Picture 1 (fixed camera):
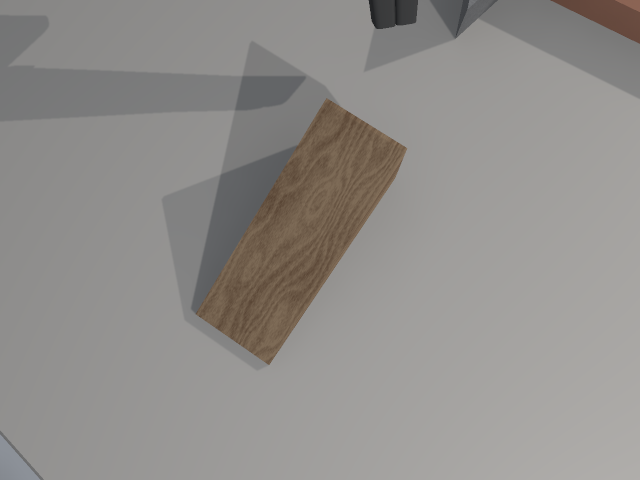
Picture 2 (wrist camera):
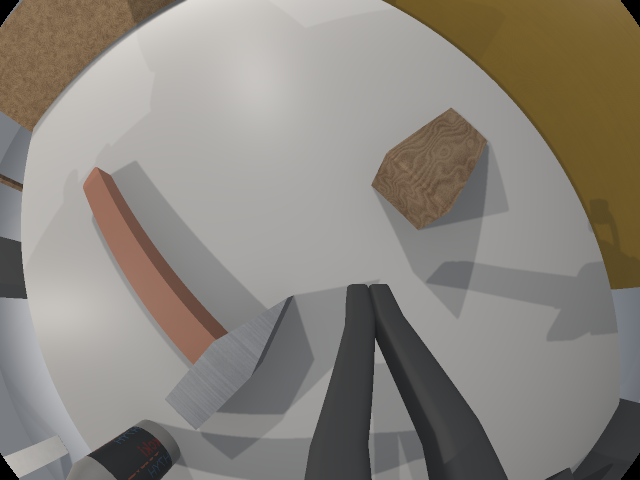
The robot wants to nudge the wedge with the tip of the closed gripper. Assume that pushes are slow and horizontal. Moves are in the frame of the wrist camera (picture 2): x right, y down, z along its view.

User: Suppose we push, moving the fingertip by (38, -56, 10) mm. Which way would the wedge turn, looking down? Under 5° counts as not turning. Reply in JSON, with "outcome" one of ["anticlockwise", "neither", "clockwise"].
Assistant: {"outcome": "neither"}

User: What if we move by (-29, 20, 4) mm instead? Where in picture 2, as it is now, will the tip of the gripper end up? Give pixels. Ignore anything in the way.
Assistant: (306, 331)

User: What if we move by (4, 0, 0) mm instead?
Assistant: (375, 294)
